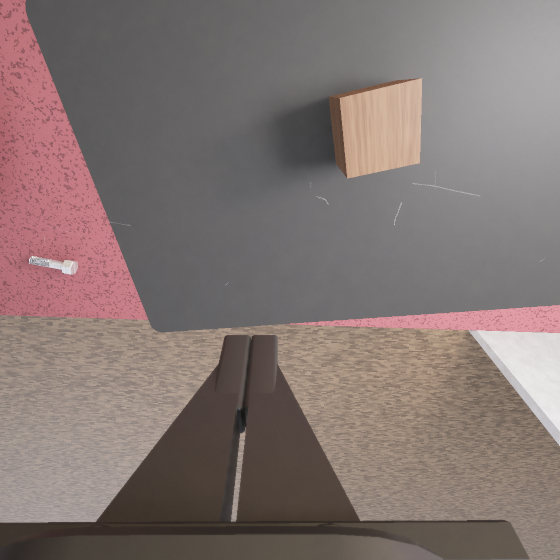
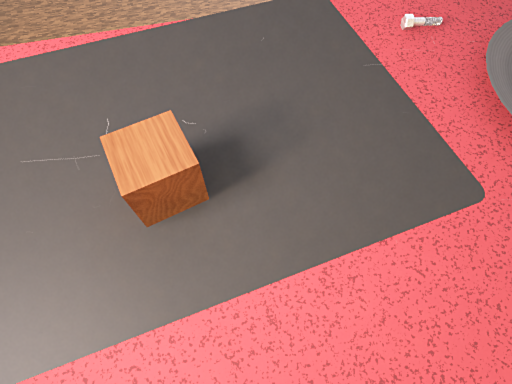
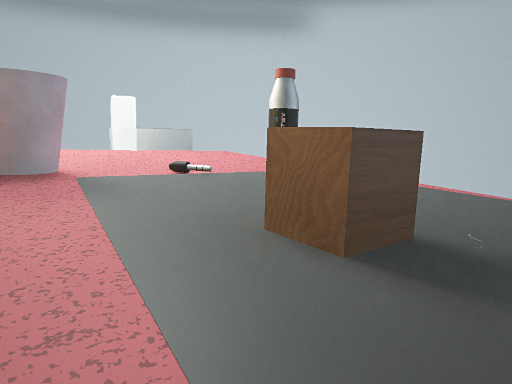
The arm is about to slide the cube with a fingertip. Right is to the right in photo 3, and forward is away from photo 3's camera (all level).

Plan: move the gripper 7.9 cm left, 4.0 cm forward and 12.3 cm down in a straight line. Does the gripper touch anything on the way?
No
